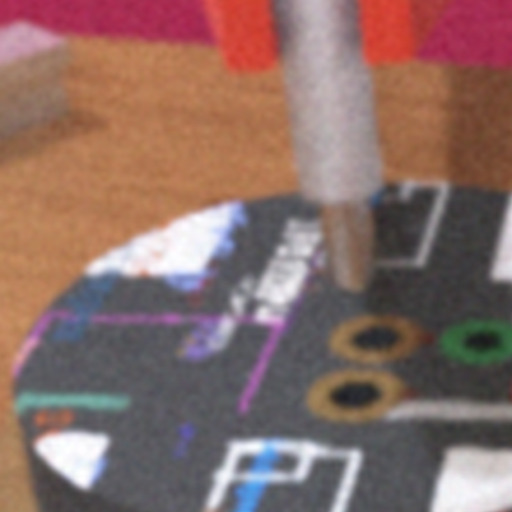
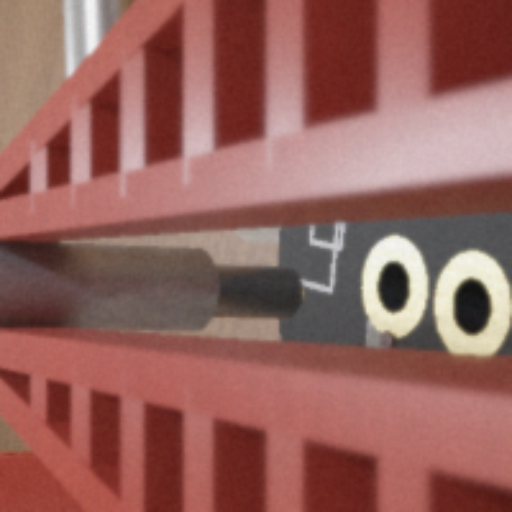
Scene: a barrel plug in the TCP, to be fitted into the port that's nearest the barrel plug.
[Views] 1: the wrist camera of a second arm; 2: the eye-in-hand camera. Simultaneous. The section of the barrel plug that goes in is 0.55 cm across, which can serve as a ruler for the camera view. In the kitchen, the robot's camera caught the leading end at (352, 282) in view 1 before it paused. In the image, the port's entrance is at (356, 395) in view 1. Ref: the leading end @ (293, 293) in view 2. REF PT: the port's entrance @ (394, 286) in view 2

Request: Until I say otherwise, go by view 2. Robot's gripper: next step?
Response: Move the barrel plug 1 mm up in the image and 2 mm away from the camera. Then push it straight in.
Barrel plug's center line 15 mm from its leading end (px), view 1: (336, 149)
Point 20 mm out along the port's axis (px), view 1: (340, 227)
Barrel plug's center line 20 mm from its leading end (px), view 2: (114, 287)
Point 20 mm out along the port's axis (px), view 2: (221, 287)
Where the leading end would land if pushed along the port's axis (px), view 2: (403, 292)
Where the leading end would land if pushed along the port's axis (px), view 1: (362, 387)
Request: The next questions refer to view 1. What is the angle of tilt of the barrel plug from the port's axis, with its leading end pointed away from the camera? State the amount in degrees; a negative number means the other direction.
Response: -1
